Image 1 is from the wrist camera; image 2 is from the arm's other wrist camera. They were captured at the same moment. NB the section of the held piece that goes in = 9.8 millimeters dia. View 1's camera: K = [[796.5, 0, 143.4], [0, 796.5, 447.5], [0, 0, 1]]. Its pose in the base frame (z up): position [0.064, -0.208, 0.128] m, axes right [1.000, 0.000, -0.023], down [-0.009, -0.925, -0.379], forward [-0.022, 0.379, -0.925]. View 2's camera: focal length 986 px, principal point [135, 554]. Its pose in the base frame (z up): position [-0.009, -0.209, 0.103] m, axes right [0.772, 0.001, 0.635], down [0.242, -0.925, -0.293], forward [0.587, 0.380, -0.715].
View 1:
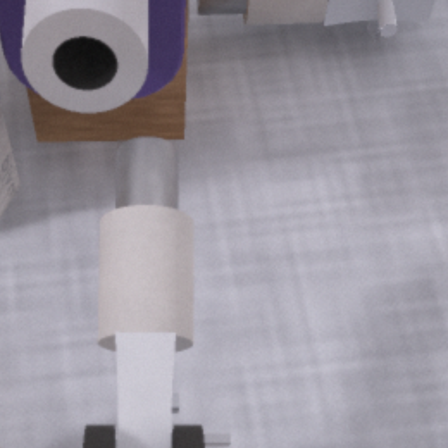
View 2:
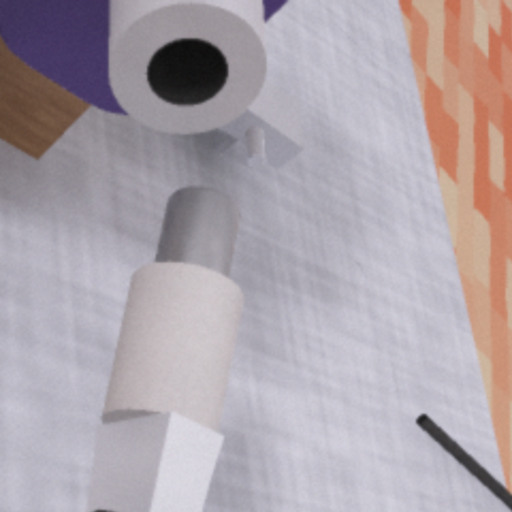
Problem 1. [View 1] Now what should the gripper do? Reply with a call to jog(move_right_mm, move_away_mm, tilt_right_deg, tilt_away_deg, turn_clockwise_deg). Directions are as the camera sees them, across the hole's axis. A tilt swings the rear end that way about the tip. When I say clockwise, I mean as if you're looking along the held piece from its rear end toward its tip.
jog(-9.9, -6.8, 0, -17, 0)
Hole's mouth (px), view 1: [85, 64]
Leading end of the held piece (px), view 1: [147, 151]
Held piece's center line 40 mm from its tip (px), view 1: [144, 403]
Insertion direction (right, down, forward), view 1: [0.00, -0.93, 0.38]
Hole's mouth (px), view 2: [187, 73]
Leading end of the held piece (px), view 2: [204, 206]
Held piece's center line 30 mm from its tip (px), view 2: [160, 424]
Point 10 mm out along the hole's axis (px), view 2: [189, 135]
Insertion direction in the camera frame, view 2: [0.00, -0.93, 0.38]
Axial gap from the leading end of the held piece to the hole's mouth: 10 mm
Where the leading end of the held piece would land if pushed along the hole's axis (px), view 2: [202, 146]
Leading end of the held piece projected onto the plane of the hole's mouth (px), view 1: [147, 101]
